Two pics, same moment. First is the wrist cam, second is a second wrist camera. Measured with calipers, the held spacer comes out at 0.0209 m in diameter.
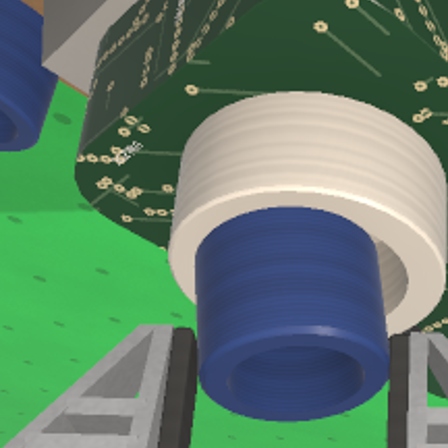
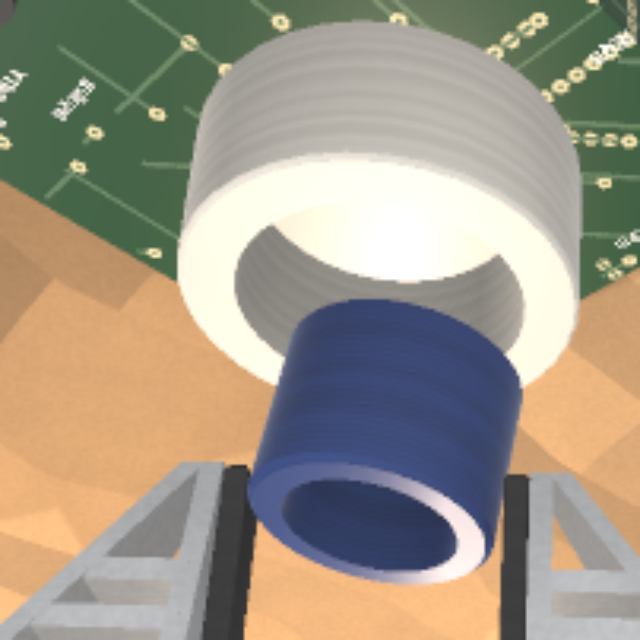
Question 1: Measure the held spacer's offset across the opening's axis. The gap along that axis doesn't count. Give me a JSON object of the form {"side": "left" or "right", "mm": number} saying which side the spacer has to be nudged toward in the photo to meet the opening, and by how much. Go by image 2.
{"side": "left", "mm": 3}

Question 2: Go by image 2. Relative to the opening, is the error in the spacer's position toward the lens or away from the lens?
Away from the lens

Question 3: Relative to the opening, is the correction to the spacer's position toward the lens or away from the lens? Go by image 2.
Toward the lens

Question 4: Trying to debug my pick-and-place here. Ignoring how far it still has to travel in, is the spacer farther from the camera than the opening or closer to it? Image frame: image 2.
Farther

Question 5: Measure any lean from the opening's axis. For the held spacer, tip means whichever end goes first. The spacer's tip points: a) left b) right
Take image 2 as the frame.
b

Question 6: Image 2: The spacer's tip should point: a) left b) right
a

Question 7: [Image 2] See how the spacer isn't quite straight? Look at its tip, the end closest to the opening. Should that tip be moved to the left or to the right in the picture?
Left
